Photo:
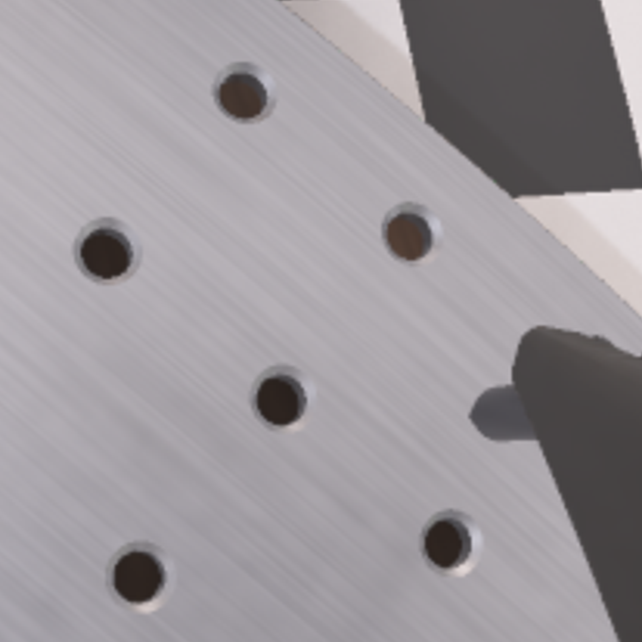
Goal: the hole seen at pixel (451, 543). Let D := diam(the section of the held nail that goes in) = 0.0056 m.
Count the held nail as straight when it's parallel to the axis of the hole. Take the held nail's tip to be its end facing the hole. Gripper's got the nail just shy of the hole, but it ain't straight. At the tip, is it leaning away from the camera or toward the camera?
Away
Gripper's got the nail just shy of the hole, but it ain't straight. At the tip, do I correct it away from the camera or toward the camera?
Toward
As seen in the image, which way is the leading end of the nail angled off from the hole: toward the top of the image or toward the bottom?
top
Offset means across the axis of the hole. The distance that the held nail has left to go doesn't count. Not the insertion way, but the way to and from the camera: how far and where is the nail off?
3.2 mm too close to the camera
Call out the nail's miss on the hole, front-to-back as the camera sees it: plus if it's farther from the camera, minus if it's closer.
-3.2 mm
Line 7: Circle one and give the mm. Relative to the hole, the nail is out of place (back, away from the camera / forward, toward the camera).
Forward, toward the camera, 3.2 mm
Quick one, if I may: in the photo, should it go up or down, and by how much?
Down, 13.7 mm
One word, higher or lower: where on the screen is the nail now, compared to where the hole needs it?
higher
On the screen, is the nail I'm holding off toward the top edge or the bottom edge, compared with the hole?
top
